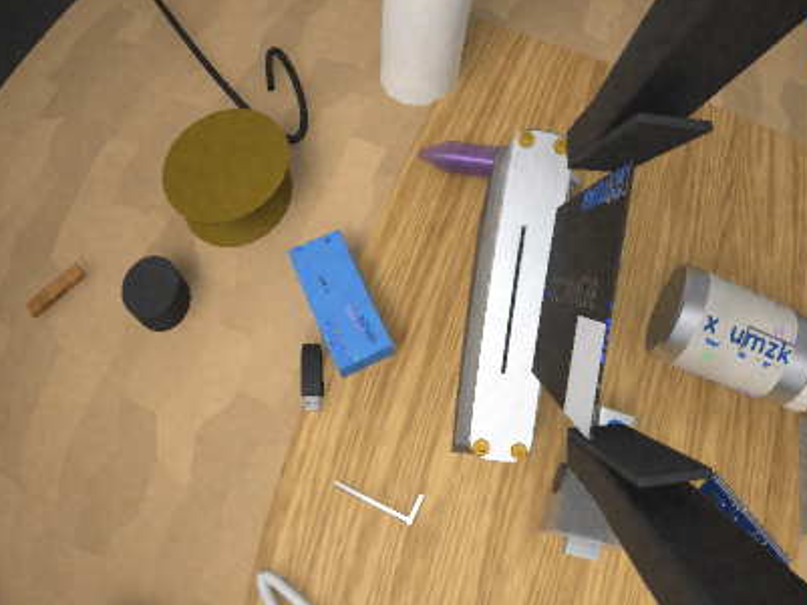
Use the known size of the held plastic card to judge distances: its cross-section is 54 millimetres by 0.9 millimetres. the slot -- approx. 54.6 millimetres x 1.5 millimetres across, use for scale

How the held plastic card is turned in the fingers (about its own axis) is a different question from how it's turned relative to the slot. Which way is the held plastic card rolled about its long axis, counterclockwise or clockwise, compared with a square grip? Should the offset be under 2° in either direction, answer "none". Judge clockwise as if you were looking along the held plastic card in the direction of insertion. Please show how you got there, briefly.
Across its tip, its midline runs from [533, 368] to [557, 212]
Square in the fingers, that would run from [544, 368] to [545, 211]
So it's rolled about 9° clockwise
Answer: Clockwise
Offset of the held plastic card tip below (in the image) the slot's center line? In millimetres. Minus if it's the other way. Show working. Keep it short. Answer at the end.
Tip at [544, 290], slot at [513, 298]
Gap along the axis ≈ 26.9 mm
Pushed straight in, it lands at [532, 293]
Its miss has a component of 5.7 px up in the image
Scale that way ≈ 2.73 px/mm
Offset = 5.7 / 2.73 = 2.1 mm
Answer: -2.1
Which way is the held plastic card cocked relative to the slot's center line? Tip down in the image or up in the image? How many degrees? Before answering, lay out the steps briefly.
Tip at [544, 290]
50 mm back along its center line: [574, 294]
If it were straight, that would be at [579, 281]
The difference has a component of 13.1 px down in the image
At about 4.09 px/mm, that's 13.1 / 4.09 = 3.2 mm
Its rear end leans asin(3.2 / 50) = 4° that way, so its tip points up in the image
Answer: Up, 4°
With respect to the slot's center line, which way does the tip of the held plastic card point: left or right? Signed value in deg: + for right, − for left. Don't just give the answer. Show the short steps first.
Tip at [544, 290]
50 mm back along its center line: [574, 294]
If it were straight, that would be at [579, 281]
The difference has a component of 4.6 px left
At about 4.0 px/mm, that's 4.6 / 4.0 = 1.2 mm
Its rear end leans asin(1.2 / 50) = 1° that way, so its tip points right
Answer: 1
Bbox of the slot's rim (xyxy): [501, 227, 525, 371]
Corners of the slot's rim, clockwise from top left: [521, 227], [525, 228], [505, 371], [501, 370]
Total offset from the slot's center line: 7.3 mm
